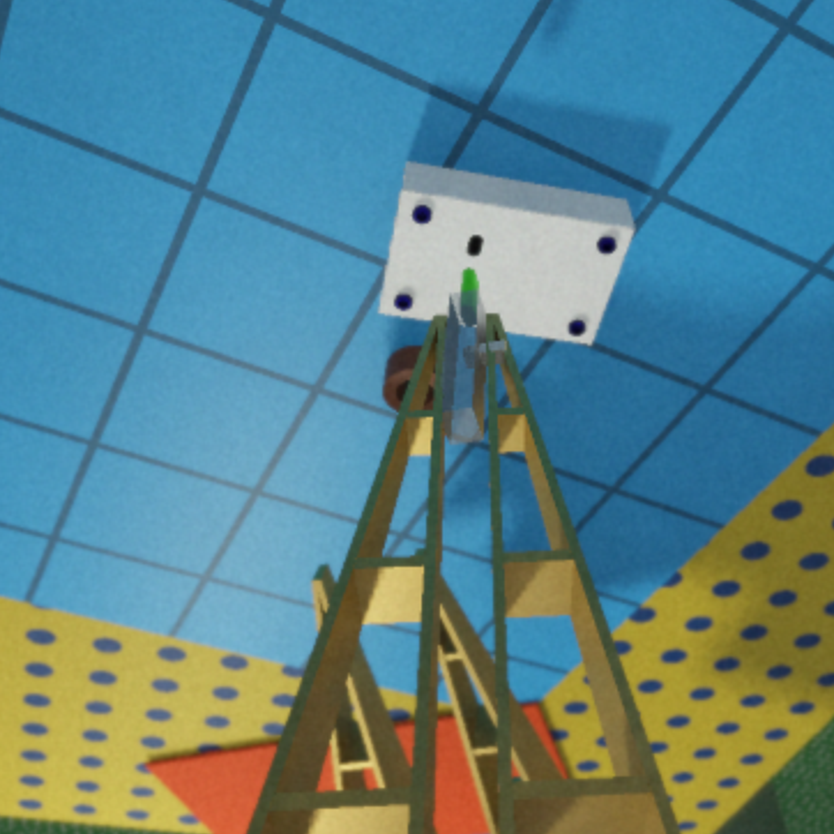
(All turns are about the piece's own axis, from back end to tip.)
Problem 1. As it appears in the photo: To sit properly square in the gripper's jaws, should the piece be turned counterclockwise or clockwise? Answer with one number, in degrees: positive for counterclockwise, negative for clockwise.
-13
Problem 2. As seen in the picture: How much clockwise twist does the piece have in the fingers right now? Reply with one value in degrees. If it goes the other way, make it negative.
-13
